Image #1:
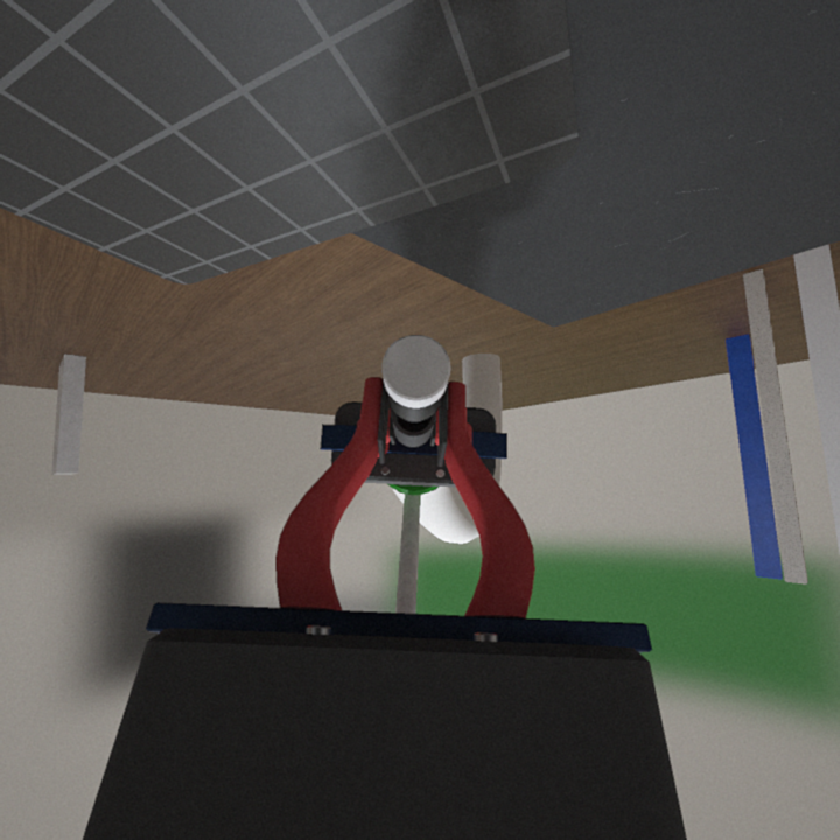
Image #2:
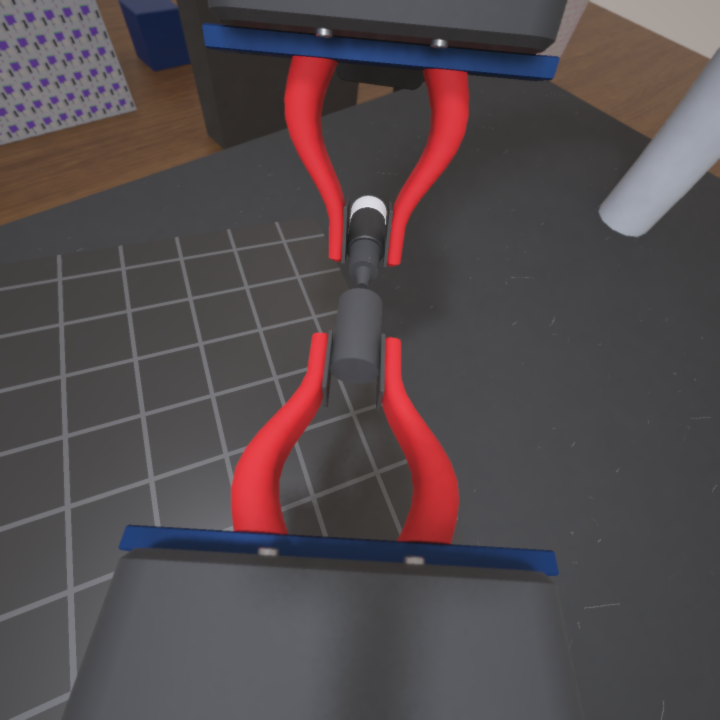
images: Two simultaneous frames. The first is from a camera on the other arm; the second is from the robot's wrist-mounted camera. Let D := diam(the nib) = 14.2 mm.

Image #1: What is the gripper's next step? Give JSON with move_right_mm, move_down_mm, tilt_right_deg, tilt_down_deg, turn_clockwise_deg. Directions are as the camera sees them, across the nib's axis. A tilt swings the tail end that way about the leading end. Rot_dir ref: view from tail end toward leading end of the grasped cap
{"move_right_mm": 0.0, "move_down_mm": 0.0, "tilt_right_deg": 0, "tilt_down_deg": 0, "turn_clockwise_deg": 0}
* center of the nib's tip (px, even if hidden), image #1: (414, 409)
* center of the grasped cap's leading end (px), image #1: (413, 414)
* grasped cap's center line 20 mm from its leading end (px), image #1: (413, 423)
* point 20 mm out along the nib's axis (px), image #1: (413, 419)
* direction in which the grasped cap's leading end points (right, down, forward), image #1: [0.03, -0.17, -0.98]
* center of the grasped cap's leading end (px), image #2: (360, 303)
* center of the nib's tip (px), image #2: (362, 286)
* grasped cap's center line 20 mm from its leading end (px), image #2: (356, 342)
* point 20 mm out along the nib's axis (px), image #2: (358, 323)
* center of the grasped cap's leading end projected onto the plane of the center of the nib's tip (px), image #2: (362, 286)
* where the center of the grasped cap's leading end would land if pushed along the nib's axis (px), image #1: (414, 409)
